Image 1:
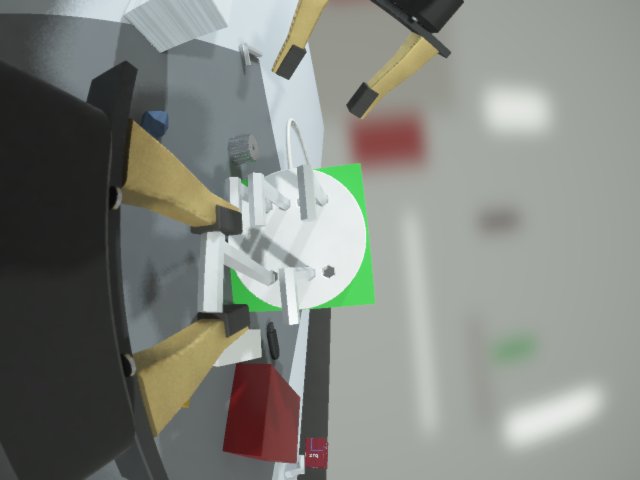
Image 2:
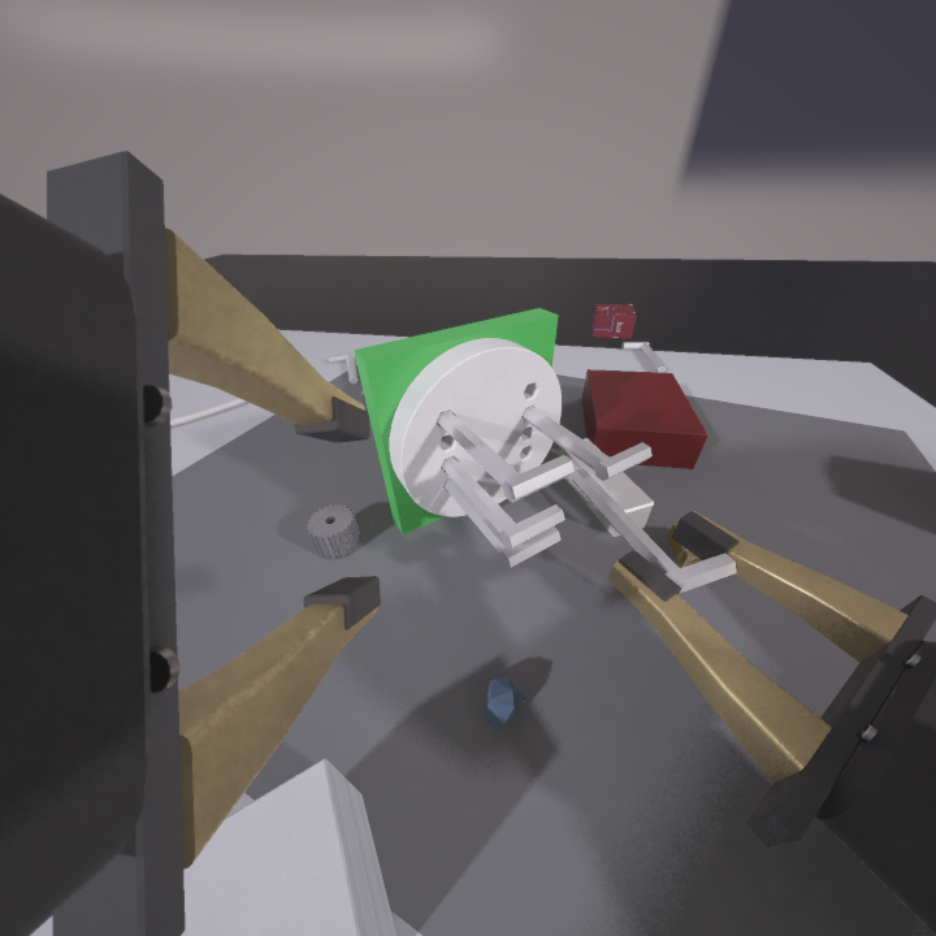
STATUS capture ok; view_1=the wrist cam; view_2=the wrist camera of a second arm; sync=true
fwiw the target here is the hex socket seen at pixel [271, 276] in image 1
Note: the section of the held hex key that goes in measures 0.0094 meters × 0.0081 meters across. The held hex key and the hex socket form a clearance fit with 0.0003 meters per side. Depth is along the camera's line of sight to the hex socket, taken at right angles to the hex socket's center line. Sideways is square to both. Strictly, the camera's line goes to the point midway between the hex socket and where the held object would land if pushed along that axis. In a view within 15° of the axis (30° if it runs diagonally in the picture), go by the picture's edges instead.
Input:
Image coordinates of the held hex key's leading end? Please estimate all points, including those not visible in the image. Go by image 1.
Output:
(268, 279)

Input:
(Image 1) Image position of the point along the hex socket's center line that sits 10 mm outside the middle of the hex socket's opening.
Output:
(267, 276)

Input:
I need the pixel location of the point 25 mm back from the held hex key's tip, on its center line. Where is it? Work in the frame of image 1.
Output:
(254, 270)

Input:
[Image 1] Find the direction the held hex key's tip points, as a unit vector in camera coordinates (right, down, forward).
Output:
[0.14, 0.30, 0.94]

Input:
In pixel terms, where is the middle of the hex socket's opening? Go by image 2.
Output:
(526, 453)

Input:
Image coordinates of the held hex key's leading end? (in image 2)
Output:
(577, 474)

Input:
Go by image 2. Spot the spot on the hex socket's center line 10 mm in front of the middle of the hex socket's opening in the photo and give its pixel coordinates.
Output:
(536, 461)

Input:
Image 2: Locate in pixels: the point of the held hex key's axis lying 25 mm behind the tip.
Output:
(605, 504)

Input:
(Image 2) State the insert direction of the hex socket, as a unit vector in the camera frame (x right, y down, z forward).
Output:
[-0.51, -0.53, 0.67]

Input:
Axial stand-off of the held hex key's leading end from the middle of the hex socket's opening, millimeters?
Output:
43 mm

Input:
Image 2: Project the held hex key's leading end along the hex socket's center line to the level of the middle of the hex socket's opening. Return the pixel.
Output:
(528, 437)

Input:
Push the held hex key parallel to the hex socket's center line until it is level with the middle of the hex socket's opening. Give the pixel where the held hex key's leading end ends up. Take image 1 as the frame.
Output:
(286, 276)

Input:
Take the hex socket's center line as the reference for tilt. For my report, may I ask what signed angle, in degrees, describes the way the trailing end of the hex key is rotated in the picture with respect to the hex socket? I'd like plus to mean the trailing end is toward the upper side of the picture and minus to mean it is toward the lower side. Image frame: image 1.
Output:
+12°

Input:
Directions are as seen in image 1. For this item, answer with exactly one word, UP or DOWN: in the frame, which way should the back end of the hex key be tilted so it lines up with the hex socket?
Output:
DOWN

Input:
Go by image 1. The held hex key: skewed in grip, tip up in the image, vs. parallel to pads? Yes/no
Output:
no

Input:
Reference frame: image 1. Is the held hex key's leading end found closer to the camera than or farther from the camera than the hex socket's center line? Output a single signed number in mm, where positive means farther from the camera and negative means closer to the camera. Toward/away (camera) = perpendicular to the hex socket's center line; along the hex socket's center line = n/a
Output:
-12

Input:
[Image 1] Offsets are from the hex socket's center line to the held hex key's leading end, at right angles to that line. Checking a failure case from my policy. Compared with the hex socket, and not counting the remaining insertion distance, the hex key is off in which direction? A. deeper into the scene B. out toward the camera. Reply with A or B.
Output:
B

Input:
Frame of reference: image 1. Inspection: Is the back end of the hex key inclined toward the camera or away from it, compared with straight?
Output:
The back end is inclined 2° toward the camera.

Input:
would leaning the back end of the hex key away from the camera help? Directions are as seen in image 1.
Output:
yes
